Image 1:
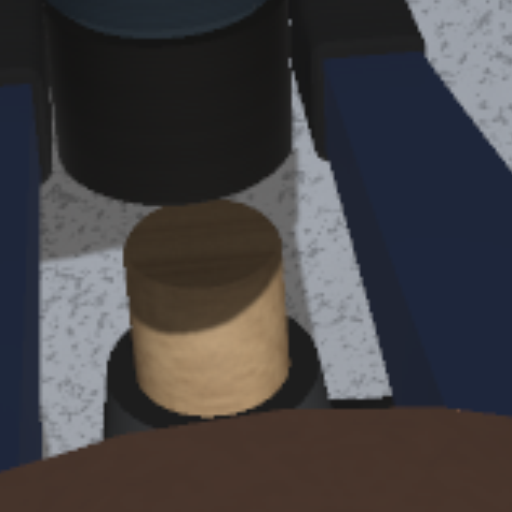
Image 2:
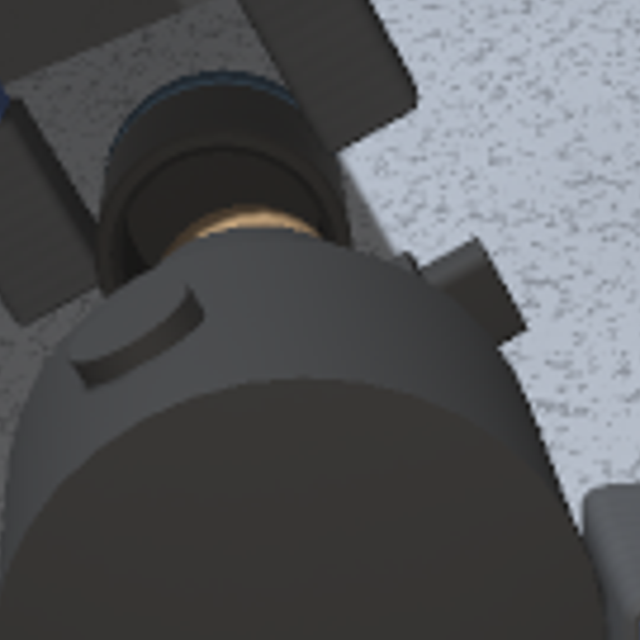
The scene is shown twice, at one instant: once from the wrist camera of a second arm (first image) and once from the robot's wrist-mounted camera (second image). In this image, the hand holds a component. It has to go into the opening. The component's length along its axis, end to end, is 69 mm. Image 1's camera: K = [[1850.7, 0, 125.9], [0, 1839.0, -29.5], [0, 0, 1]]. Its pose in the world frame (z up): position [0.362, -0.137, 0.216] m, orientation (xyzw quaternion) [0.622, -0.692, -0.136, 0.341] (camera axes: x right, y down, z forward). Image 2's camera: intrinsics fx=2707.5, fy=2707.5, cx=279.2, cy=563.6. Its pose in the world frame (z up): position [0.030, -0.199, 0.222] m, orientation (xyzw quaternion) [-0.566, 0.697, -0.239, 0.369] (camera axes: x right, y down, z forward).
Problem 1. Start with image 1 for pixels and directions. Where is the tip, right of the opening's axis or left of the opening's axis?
right
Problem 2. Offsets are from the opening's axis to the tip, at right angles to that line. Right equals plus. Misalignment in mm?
2 mm
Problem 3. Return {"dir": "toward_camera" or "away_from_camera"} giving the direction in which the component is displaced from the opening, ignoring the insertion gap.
{"dir": "away_from_camera"}
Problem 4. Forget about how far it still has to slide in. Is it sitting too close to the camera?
No
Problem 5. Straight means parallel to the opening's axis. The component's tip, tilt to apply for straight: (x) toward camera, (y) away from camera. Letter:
y
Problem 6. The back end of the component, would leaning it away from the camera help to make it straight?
No
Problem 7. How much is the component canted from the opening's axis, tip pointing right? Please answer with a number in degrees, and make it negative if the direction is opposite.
-1
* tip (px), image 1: (201, 241)
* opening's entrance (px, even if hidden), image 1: (175, 144)
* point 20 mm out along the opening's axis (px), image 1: (187, 312)
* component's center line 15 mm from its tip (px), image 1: (211, 358)
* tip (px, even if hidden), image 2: (248, 294)
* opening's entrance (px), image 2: (223, 256)
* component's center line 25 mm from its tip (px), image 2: (263, 402)
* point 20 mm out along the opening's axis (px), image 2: (224, 328)
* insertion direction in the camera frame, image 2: [-0.02, -0.40, 0.92]
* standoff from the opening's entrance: 12 mm
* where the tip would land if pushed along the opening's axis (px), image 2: (247, 252)
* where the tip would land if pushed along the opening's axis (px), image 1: (194, 138)
